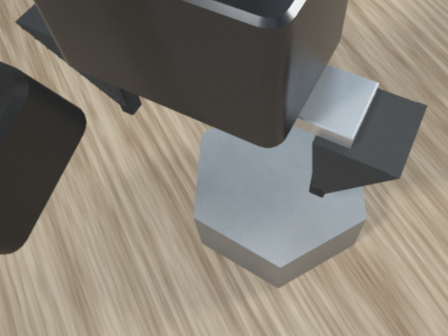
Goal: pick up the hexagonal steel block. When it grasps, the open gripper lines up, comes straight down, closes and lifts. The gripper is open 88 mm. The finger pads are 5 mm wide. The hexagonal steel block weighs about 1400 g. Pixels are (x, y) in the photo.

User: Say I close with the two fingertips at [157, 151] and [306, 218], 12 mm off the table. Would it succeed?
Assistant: No.
